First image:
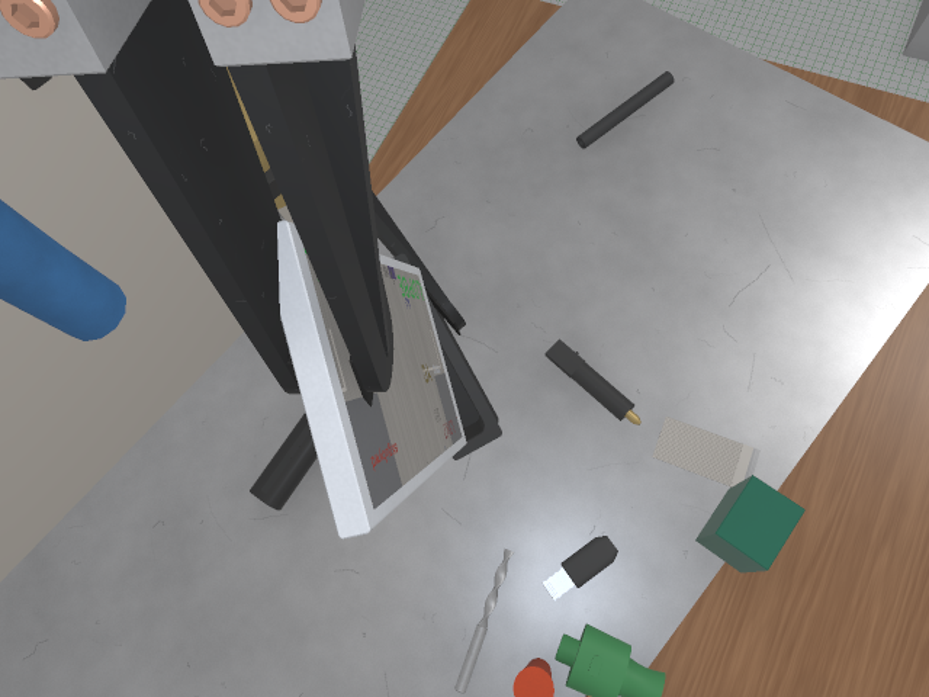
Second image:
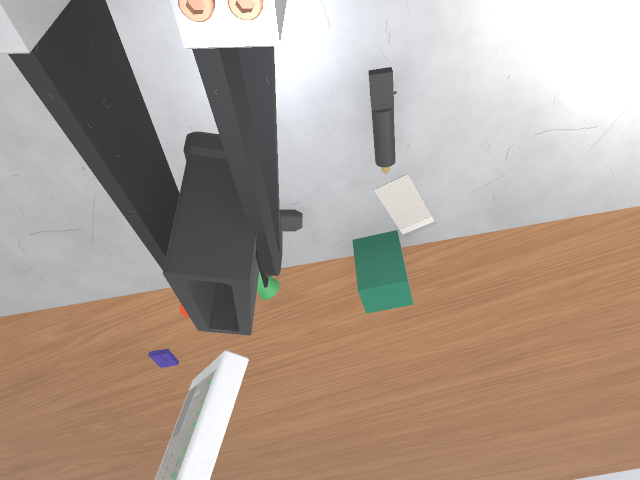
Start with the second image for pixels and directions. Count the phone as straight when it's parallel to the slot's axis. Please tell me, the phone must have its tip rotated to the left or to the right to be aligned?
To the left.
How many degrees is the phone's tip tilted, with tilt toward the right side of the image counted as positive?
12°
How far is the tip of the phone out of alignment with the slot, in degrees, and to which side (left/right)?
12 degrees, right
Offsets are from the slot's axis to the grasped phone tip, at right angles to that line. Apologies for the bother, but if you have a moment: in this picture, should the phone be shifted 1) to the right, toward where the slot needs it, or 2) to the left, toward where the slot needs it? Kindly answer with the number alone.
2
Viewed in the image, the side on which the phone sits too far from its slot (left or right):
Right
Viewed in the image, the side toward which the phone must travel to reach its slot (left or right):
Left
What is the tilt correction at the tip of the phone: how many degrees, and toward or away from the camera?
5° toward the camera
